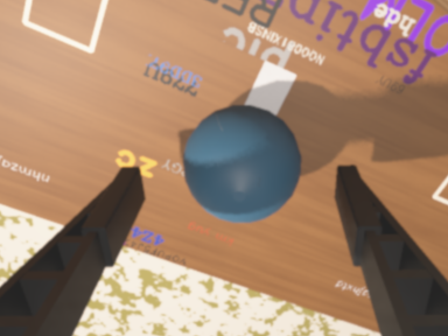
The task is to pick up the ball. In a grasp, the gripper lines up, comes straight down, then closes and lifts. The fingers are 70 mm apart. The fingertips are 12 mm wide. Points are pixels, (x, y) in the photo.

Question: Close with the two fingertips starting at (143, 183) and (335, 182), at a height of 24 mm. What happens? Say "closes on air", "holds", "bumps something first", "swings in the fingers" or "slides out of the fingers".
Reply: holds
